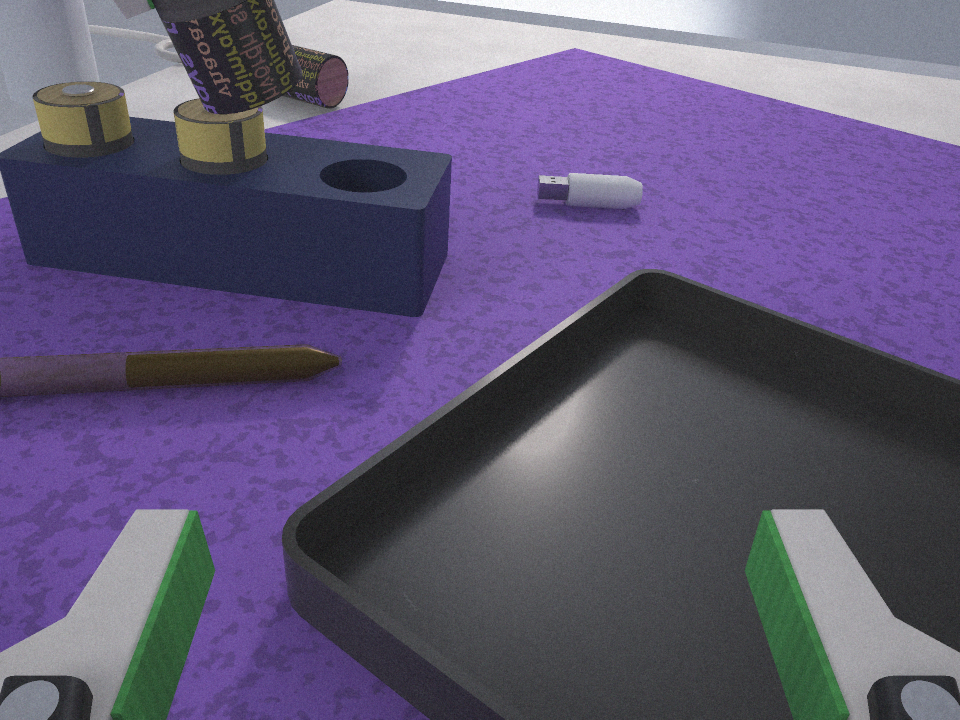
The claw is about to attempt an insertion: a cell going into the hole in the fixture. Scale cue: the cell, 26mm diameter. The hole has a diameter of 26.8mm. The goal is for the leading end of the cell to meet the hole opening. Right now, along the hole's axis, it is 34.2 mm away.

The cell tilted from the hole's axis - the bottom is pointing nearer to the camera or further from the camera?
Further

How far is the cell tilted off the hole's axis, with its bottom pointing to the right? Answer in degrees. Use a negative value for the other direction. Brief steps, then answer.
Bottom at x=253, y=89
20 mm back along its center line: x=218, y=9
If it were straight, that would be at x=245, y=4
The difference has a component of 27.0 px to the left
At about 4.4 px/mm, that's 27.0 / 4.4 = 6.1 mm
Its top leans asin(6.1 / 20) = 18° that way, so its bottom points to the right
So: 18

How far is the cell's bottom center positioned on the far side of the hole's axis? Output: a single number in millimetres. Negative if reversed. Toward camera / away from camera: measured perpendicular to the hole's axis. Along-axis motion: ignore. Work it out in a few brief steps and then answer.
Bottom at x=253, y=89, hole at x=363, y=175
Gap along the axis ≈ 34.2 mm
Pushed straight in, it lands at x=265, y=215
Its miss has a component of 38.5 px nearer to the camera
Scale that way ≈ 1.38 px/mm
Offset = 38.5 / 1.38 = 27.9 mm
So: -27.9

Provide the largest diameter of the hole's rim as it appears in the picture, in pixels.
87 px

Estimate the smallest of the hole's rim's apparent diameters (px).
33 px

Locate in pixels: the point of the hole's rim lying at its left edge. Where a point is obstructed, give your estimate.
x=319, y=175

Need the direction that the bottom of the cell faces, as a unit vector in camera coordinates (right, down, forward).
[0.23, 0.71, 0.66]

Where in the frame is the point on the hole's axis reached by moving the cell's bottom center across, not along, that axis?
x=361, y=61
